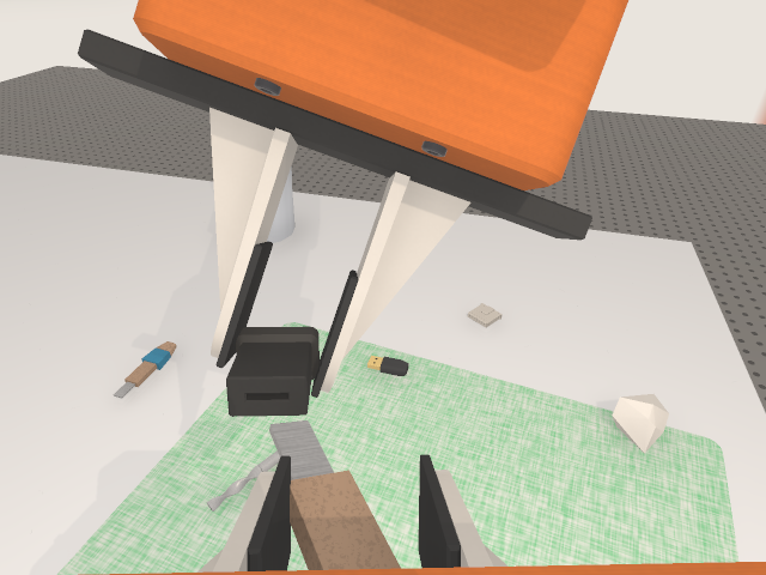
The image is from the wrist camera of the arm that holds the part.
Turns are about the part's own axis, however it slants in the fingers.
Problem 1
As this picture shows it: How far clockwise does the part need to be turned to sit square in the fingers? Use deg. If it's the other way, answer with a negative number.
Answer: -17
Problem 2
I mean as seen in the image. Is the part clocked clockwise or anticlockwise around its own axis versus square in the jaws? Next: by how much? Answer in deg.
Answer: clockwise, 17°
